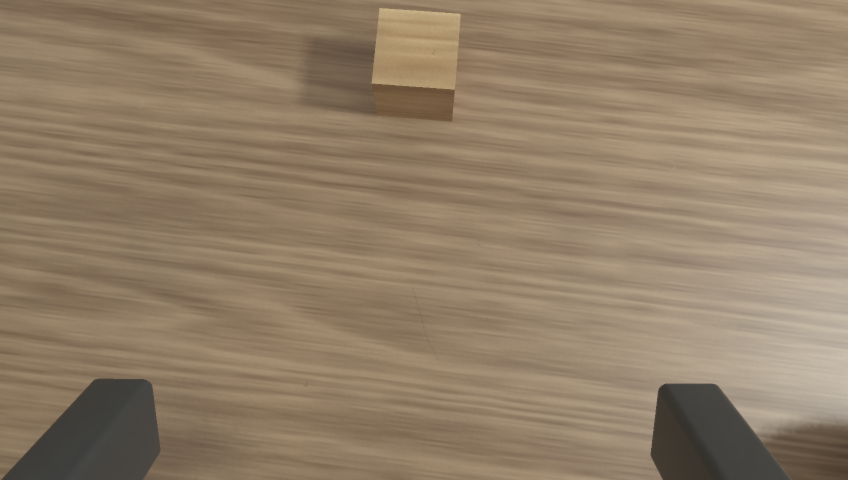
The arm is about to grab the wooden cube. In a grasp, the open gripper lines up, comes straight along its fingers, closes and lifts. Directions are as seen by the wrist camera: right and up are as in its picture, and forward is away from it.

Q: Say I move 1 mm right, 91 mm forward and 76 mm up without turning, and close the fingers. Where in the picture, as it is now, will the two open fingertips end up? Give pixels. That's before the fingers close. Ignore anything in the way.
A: (281, 69) and (551, 71)

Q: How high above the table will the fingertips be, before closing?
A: 18 mm

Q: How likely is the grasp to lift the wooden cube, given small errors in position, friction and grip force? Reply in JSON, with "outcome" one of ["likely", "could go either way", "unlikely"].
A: {"outcome": "likely"}
